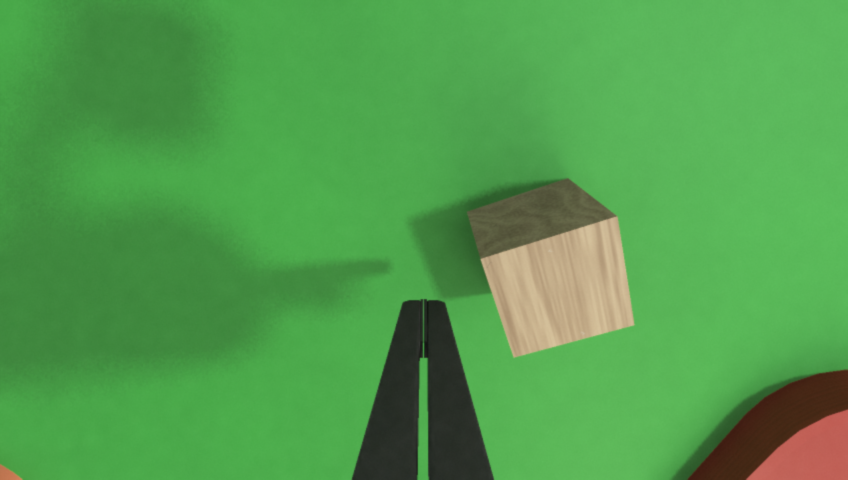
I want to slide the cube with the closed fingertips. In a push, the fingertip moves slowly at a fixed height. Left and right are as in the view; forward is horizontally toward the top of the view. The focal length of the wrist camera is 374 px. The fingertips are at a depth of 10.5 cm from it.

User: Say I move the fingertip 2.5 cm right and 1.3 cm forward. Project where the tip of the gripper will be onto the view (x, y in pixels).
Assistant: [518, 267]

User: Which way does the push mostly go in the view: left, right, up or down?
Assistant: right

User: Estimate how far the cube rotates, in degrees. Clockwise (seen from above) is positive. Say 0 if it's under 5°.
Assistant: 22
